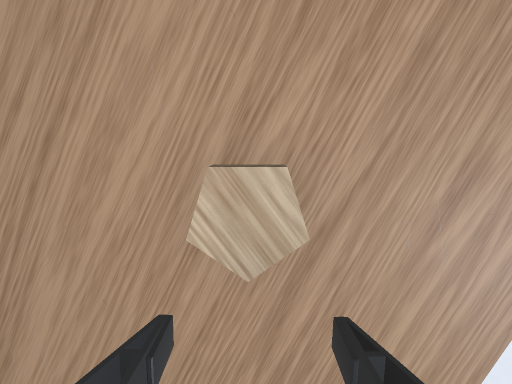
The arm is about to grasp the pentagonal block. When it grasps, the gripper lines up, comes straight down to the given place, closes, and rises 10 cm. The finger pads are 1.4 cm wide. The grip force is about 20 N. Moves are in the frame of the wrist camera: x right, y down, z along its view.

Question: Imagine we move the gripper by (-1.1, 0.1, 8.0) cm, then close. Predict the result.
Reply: A finger catches its edge, and pushes it aside.
